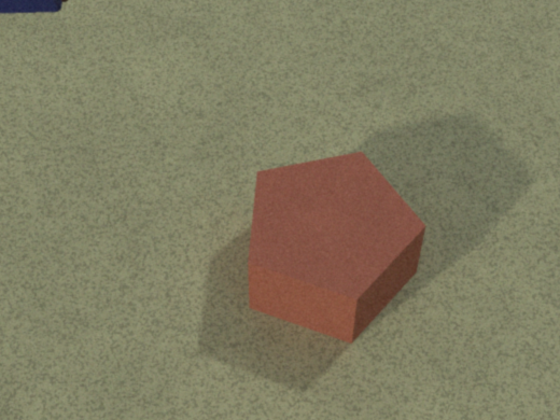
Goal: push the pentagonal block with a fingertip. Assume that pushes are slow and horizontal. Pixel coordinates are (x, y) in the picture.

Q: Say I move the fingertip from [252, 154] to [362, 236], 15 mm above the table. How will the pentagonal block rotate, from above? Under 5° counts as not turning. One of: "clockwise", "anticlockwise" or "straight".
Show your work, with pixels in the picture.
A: In the picture, it goes mostly right.
The center of mass is at [328, 244].
The push's line passes above the center of mass.
Pushing right, above the center of mass, turns it clockwise.
Answer: clockwise
